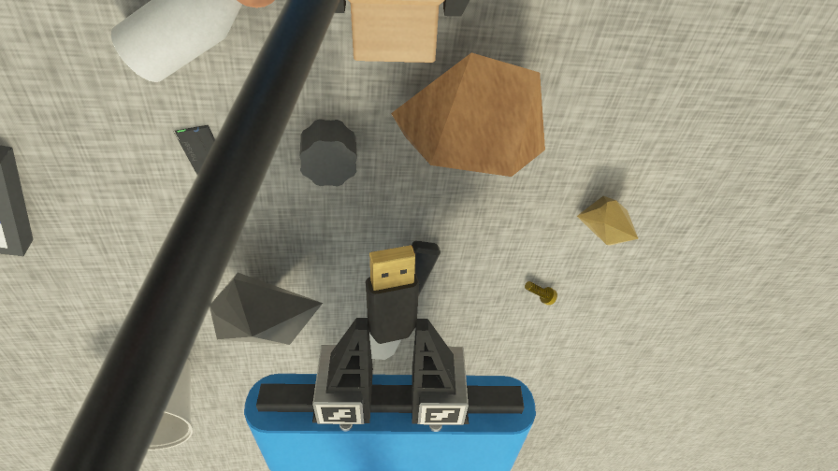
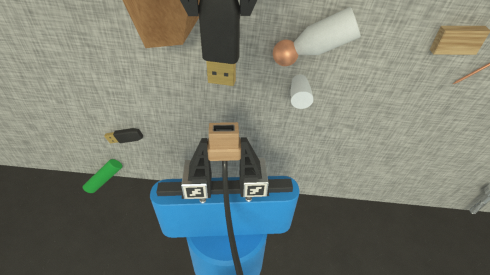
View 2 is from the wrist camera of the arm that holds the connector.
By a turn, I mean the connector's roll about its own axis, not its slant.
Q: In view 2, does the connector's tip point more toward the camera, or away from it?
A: Away

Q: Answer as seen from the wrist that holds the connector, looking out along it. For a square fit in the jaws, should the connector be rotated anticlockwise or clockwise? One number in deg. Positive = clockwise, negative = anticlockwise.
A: -15
